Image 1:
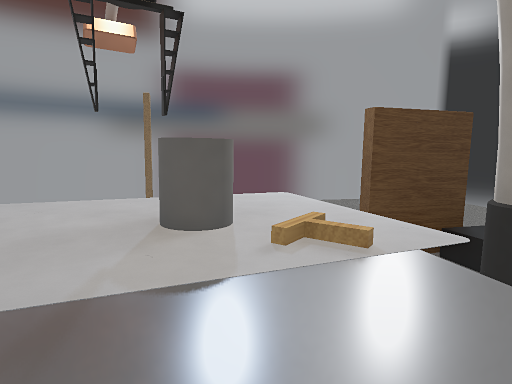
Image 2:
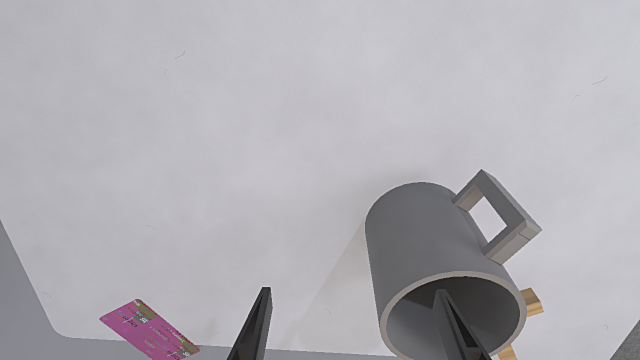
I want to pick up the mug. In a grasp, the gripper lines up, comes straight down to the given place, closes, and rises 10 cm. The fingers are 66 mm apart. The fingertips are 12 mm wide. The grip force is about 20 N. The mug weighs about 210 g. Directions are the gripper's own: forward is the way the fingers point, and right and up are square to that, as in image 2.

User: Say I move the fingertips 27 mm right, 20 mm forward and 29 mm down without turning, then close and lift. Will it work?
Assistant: No

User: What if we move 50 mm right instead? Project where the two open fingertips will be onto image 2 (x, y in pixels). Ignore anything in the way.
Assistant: (394, 299) and (559, 301)

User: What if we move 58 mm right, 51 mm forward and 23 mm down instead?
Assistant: (390, 257) and (507, 258)

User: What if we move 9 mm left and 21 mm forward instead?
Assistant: (260, 261) and (403, 263)

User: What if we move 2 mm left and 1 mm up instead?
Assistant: (267, 295) and (430, 297)

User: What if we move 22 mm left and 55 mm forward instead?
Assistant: (247, 218) and (367, 219)

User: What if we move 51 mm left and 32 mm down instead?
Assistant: (165, 345) and (309, 347)

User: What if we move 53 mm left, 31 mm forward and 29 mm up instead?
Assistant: (159, 197) and (305, 198)
